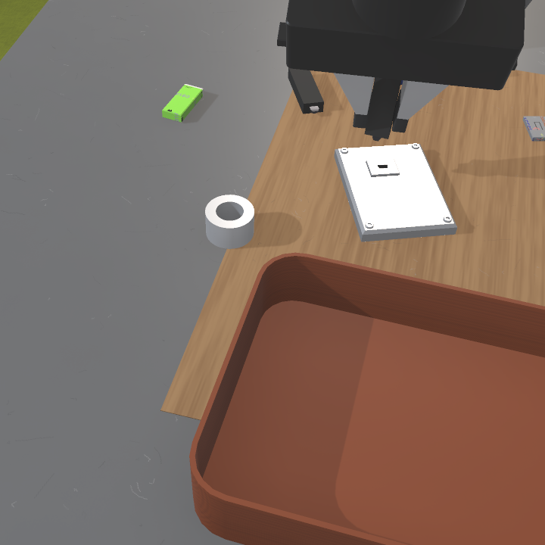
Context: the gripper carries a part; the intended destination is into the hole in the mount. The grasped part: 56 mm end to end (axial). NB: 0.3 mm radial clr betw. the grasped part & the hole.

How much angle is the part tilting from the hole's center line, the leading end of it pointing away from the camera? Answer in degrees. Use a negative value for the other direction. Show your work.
If it were straight, the part would be seen about 53° from end-on
It's seen about 55° from end-on
Its rear end leans 55 - 53 = 2° further from the camera, so its leading end points nearer to the camera
Answer: -2
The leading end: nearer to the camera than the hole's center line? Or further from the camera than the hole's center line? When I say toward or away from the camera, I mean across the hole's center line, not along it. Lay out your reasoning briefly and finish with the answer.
Leading end at (376, 140), hole at (382, 166)
Gap along the axis ≈ 23.6 mm
Pushed straight in, it lands at (371, 167)
Its miss has a component of 3.0 px nearer to the camera
Scale that way ≈ 0.92 px/mm
Offset = 3.0 / 0.92 = 3.3 mm
Answer: Nearer
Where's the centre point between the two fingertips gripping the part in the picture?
(379, 122)
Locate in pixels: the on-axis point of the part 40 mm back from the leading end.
(386, 87)
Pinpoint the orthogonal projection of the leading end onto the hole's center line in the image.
(388, 138)
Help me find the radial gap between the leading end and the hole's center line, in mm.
8.3 mm
